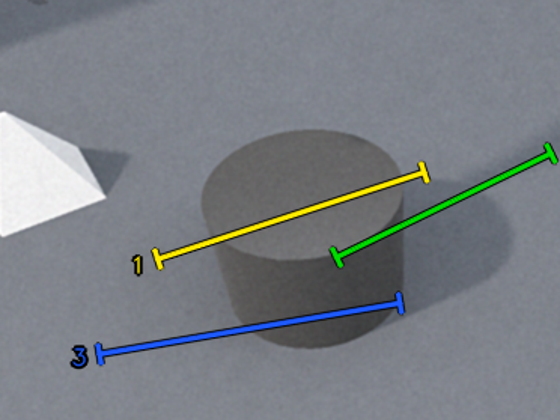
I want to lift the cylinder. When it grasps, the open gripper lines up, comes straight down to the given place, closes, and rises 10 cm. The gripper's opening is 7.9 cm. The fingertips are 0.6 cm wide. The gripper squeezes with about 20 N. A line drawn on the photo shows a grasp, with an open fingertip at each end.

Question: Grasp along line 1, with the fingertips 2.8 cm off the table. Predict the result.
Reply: It's held firmly, and lifts cleanly.
